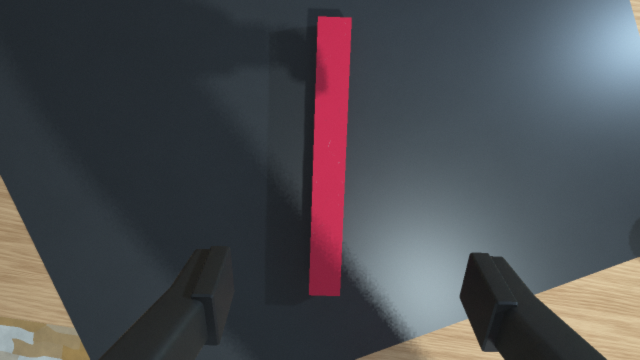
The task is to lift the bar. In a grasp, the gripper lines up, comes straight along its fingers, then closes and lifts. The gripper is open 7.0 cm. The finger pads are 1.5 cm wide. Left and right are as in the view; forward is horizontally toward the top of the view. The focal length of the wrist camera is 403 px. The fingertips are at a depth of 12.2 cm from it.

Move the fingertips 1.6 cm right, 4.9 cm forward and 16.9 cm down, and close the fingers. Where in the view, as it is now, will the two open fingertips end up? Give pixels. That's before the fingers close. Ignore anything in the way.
[304, 120] and [404, 122]

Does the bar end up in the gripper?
Yes.

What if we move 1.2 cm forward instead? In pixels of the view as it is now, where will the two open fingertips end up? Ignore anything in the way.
[231, 230] and [465, 236]

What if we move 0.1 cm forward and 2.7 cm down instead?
[248, 243] and [438, 247]
